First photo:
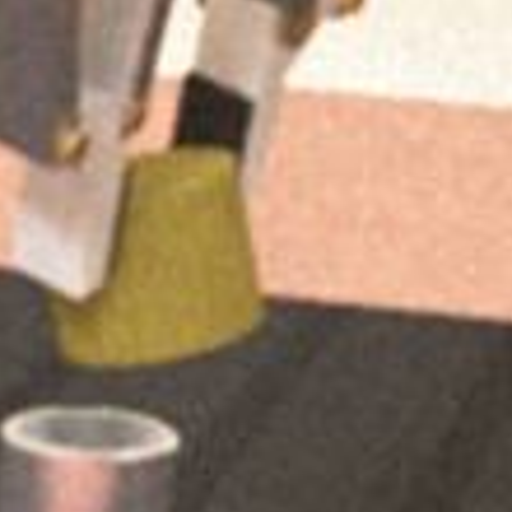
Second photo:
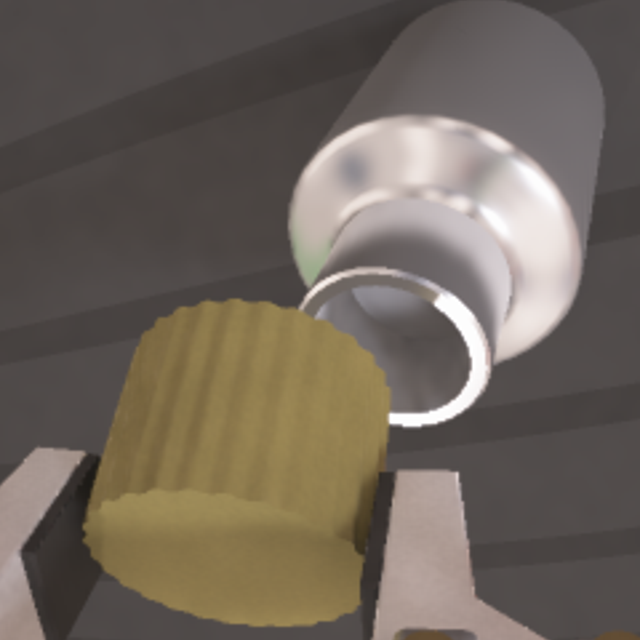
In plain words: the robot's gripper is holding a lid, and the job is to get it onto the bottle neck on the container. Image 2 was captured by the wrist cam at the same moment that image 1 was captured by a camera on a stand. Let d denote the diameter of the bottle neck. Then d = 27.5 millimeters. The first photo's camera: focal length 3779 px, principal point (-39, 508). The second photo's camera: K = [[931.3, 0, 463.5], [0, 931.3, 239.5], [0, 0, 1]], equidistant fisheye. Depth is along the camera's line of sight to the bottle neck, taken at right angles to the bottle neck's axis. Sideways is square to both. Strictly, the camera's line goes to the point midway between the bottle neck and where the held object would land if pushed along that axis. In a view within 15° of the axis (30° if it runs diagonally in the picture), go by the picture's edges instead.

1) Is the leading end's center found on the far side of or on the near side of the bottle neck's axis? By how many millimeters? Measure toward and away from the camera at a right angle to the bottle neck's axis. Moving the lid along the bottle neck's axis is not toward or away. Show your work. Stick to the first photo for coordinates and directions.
The first photo: leading end at (162, 330), bottle neck at (89, 431)
The second photo: leading end at (260, 388), bottle neck at (390, 354)
Let g be the gap along the axis, d the offset away from the first photo's camera, and s the offset to the right in the first photo
s ≈ 10.5 mm
In the first photo it looks 16.4 mm out along the axis: 0.96 g + 0.27 d = 16.4
In the second photo it looks -13.3 mm across the axis (right is positive): -0.61 d - 0.79 s = -13.3
Solving: g = 14.8 mm, d = 8.2 mm
Answer: 8.2 mm to the far side

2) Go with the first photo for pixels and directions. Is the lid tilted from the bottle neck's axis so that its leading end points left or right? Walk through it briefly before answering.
Leading end at (162, 330)
20 mm back along its center line: (139, 208)
If it were straight, that would be at (170, 205)
The difference has a component of 30.8 px left
At about 6.45 px/mm, that's 30.8 / 6.45 = 4.8 mm
Its back end leans asin(4.8 / 20) = 14° that way, so its leading end points right
Answer: Right
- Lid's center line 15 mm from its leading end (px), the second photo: (240, 491)
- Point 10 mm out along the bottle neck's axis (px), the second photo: (370, 403)
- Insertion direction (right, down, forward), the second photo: [0.19, -0.54, 0.82]
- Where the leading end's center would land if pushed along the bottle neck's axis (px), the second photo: (299, 317)
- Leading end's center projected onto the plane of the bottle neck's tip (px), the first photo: (157, 421)

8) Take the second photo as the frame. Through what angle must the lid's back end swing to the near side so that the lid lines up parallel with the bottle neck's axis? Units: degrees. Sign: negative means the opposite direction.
+5

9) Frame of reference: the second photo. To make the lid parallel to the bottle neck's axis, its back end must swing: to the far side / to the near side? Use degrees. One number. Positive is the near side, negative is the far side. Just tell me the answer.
+5
